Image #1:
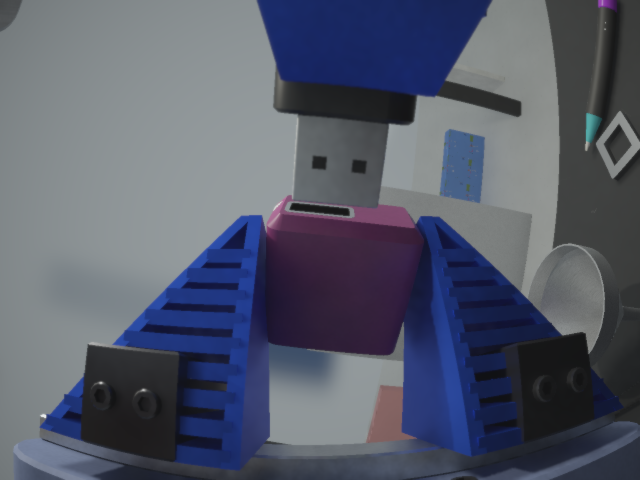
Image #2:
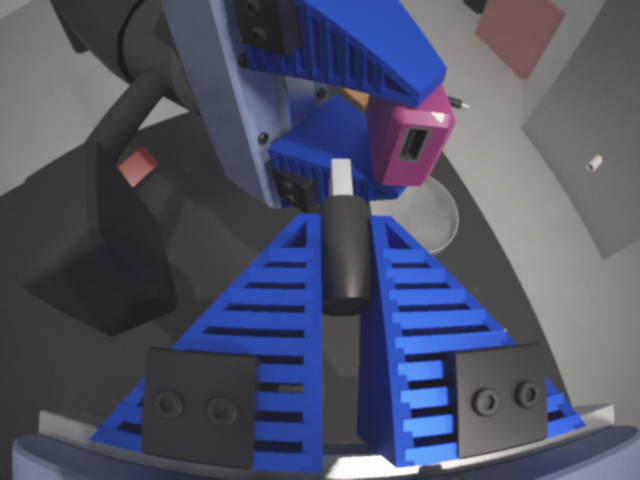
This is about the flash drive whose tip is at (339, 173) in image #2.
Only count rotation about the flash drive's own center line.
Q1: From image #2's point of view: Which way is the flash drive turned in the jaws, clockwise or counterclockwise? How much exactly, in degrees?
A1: counterclockwise, 0.8°
